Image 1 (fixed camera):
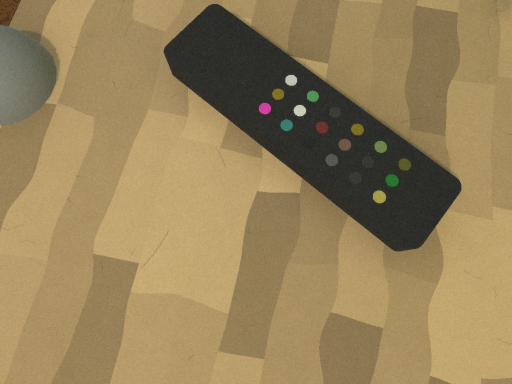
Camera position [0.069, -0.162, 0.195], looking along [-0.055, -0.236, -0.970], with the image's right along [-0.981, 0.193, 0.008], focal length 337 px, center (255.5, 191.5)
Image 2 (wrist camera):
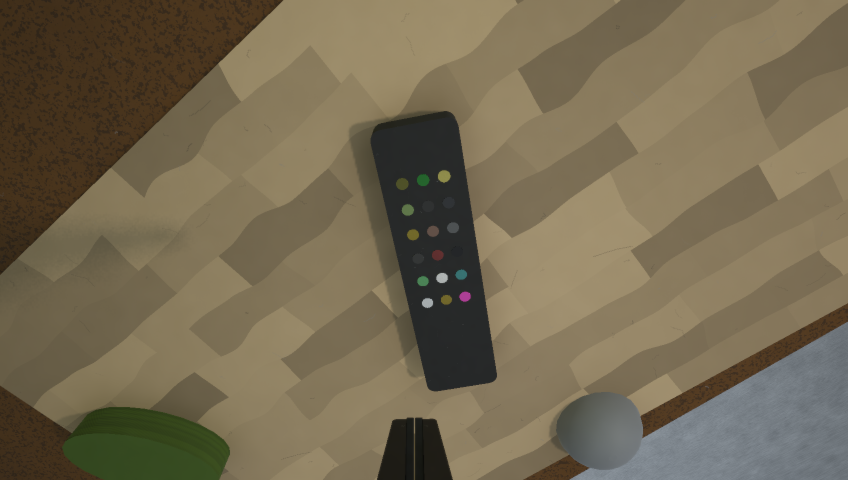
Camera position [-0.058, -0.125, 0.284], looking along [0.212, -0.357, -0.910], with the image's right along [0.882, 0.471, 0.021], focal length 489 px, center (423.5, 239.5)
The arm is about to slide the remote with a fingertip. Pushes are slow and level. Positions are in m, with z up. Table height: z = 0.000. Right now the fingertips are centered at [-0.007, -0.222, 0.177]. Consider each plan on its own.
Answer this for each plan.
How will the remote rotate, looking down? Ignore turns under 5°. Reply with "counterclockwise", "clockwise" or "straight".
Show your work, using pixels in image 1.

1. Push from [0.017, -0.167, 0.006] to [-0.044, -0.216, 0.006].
Center of mass: [302, 122]
Path: [343, 248] to [421, 147]
Looking along the push, its line passes 0.064 m right of the center of mass.
Pushing on the right turns it counterclockwise.
Answer: counterclockwise

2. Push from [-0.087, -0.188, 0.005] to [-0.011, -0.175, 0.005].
Center of mass: [302, 122]
Path: [504, 178] to [387, 225]
Looking along the push, its line passes 0.074 m left of the center of mass.
Pushing on the left turns it clockwise.
Answer: clockwise

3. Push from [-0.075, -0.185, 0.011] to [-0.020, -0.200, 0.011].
Center of mass: [302, 122]
Path: [494, 184] to [393, 176]
Looking along the push, its line passes 0.030 m left of the center of mass.
Pushing on the left turns it clockwise.
Answer: clockwise

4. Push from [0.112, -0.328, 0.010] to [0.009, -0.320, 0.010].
Center of mass: [302, 122]
Path: [137, 27] to [297, 12]
Looking along the push, its line passes 0.077 m left of the center of mass.
Pushing on the left turns it clockwise.
Answer: clockwise

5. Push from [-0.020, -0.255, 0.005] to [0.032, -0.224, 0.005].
Center of mass: [302, 122]
Path: [364, 96] to [294, 157]
Looking along the push, its line passes 0.012 m left of the center of mass.
Pushing on the left turns it clockwise.
Answer: clockwise

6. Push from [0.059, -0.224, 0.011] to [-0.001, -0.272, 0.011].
Center of mass: [302, 122]
Path: [248, 163] to [330, 73]
Looking along the push, its line passes 0.007 m left of the center of mass.
Pushing on the left turns it clockwise.
Answer: clockwise
